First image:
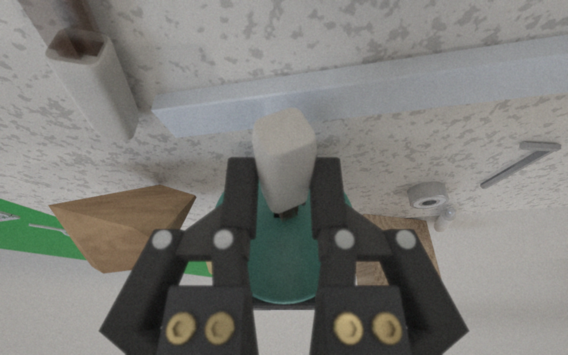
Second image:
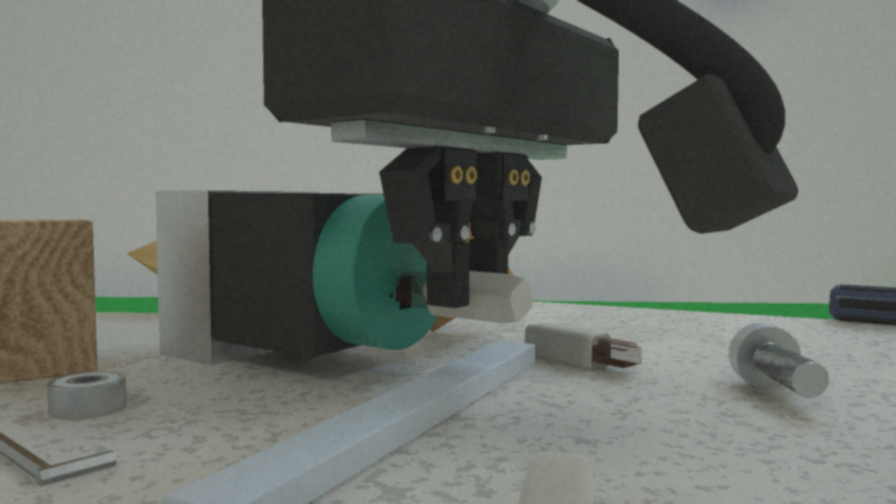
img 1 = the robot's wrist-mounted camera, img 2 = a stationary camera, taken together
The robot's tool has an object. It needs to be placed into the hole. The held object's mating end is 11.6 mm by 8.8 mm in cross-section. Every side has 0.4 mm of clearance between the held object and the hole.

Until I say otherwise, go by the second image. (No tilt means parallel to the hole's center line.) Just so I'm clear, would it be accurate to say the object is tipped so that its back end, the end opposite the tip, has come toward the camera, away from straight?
Yes
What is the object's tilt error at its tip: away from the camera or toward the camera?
The tip is off by 1.5° away from the camera.
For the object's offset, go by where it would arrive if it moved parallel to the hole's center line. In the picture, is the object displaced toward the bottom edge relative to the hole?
No
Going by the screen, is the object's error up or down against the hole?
The error is up on the screen.
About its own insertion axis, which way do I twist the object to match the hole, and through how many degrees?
Clockwise, through 24.7 degrees.
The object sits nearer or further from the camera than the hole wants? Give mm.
Nearer, 1 mm.
